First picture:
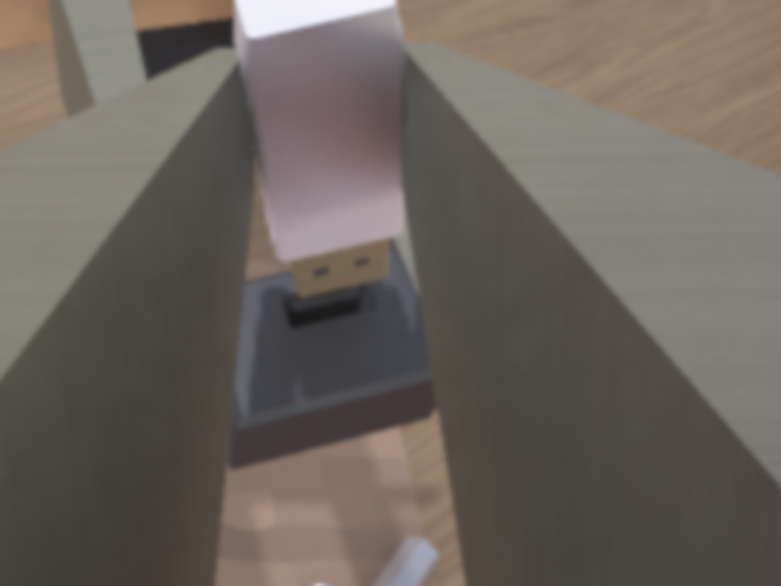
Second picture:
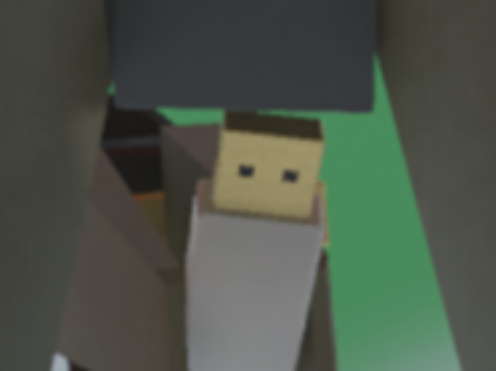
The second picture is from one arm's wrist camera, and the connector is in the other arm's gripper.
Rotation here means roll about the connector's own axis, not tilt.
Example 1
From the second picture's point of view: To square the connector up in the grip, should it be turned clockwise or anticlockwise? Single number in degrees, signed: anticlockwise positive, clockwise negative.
13.2
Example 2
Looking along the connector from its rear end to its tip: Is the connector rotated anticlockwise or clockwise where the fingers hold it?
Anticlockwise
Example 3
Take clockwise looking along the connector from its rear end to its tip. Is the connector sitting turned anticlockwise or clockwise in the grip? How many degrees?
Anticlockwise, 13.2°
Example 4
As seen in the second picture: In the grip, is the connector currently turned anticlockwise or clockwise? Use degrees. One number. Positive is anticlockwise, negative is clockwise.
-13.2
